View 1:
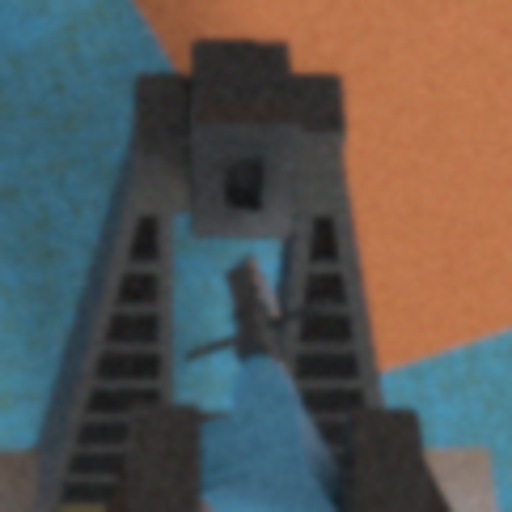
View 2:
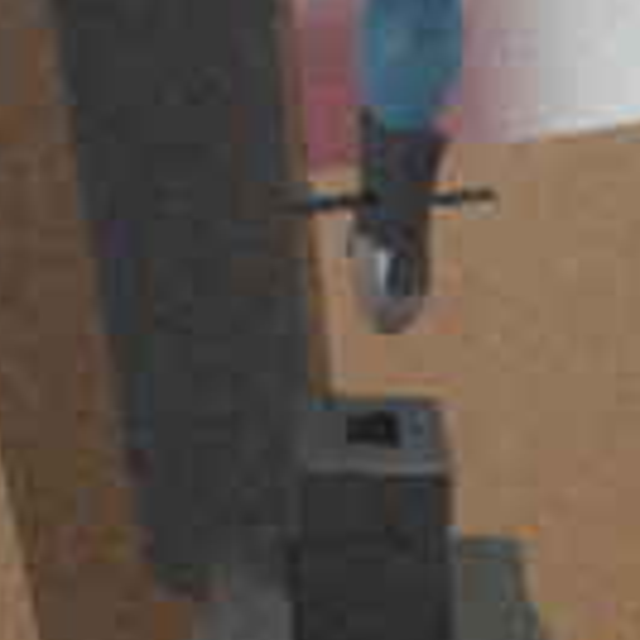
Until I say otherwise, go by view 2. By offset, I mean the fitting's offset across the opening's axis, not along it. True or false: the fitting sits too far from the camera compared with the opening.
False
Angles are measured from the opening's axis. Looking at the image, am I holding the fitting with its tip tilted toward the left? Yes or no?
Yes
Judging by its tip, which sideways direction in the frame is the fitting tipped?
Left
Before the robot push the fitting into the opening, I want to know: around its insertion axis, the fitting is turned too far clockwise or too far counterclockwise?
Too far counterclockwise
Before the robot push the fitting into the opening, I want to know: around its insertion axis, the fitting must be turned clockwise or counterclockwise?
Clockwise
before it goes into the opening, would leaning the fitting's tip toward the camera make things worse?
no
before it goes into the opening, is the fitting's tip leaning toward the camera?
no
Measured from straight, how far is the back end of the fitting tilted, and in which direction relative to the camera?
5°, toward the camera
